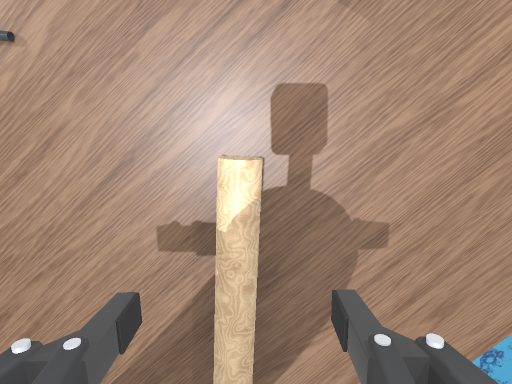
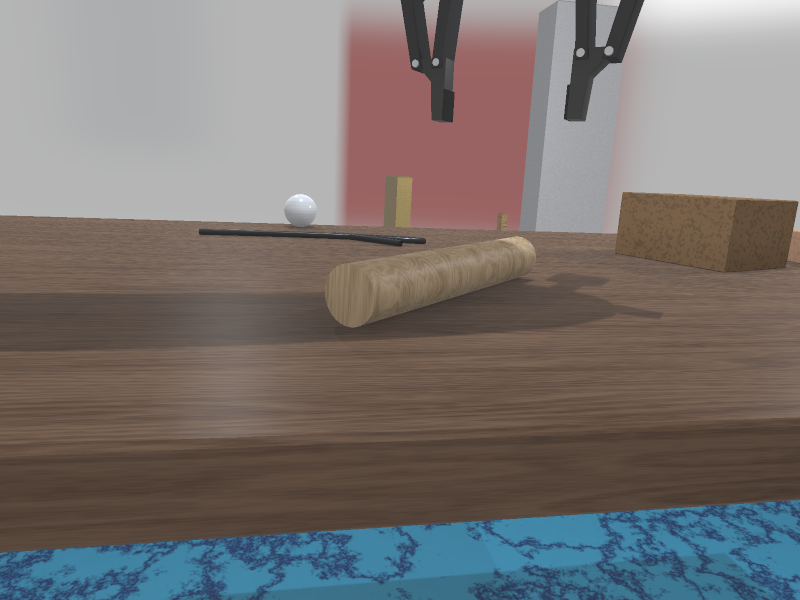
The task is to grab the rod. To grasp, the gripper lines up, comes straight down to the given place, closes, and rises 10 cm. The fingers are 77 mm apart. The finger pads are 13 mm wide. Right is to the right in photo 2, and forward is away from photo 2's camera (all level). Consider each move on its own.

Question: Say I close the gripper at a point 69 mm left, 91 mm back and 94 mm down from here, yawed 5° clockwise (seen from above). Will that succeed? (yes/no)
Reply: yes

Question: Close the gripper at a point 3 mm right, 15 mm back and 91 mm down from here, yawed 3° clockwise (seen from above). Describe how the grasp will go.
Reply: It's held firmly, and lifts cleanly.

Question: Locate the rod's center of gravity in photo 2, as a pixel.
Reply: (452, 271)

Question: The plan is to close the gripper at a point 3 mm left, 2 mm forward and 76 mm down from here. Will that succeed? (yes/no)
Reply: no

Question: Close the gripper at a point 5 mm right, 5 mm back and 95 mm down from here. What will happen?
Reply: It's held firmly, and lifts cleanly.

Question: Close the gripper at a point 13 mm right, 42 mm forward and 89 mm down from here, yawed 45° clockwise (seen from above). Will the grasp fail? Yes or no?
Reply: Yes

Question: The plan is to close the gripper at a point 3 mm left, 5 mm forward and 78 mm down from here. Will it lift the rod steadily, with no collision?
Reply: No.

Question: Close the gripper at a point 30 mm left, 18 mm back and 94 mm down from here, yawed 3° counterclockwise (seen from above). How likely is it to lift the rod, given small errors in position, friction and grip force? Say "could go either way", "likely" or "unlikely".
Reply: likely

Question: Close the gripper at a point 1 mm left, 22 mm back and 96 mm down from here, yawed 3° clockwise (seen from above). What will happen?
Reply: It's held firmly, and lifts cleanly.

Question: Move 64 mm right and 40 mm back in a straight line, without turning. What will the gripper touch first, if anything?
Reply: Nothing

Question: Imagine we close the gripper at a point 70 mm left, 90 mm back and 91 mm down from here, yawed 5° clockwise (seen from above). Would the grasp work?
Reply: Yes

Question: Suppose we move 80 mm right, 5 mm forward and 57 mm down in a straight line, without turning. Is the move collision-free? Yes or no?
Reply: Yes
